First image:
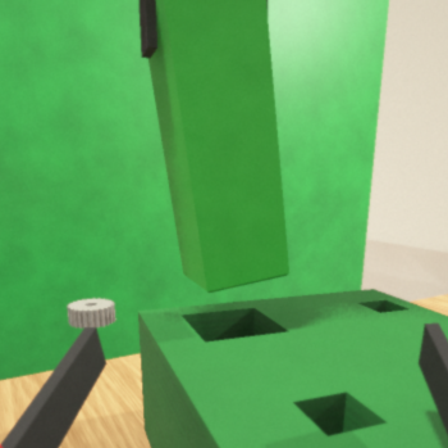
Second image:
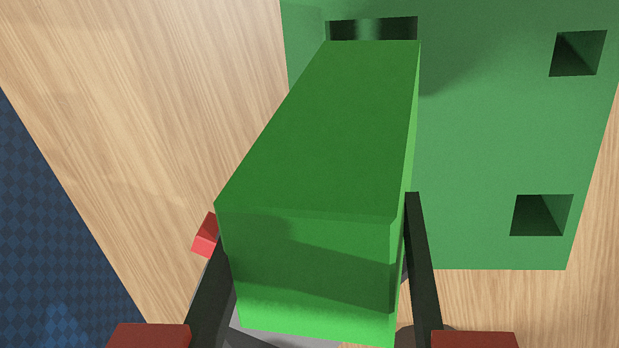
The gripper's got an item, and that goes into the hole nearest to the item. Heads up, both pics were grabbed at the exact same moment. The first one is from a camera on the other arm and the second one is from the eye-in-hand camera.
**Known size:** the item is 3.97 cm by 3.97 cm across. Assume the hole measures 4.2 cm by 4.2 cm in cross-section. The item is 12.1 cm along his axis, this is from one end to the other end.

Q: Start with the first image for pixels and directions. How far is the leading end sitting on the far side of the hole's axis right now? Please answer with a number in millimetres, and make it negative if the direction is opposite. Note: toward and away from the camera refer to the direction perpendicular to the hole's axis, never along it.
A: -1.0

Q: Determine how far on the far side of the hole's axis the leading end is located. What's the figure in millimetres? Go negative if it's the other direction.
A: -1.0

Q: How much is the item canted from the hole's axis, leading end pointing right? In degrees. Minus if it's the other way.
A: 8

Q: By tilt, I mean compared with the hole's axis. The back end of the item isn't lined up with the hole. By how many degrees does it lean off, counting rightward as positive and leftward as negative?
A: -8°

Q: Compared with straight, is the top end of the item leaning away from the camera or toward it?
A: Toward

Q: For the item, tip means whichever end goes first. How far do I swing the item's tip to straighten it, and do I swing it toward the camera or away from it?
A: 2°, toward the camera

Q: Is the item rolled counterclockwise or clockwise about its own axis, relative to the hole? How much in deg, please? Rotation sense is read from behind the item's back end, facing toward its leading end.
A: 0°
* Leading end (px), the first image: (233, 276)
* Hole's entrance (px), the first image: (232, 322)
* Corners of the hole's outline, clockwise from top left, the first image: (180, 315), (254, 307), (289, 331), (205, 342)
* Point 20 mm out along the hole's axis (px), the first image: (233, 283)
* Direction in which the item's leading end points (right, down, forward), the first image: [0.12, 0.94, 0.32]
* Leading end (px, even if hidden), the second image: (372, 84)
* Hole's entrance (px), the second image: (371, 63)
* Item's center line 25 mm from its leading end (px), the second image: (364, 108)
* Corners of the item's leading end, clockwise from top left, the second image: (327, 42), (417, 41), (414, 124), (332, 121)
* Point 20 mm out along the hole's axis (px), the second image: (371, 78)
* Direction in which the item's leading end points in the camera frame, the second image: [0.23, -0.53, 0.82]
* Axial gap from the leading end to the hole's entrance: 24.0 mm
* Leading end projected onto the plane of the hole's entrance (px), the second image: (371, 65)
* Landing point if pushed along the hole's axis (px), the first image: (233, 323)
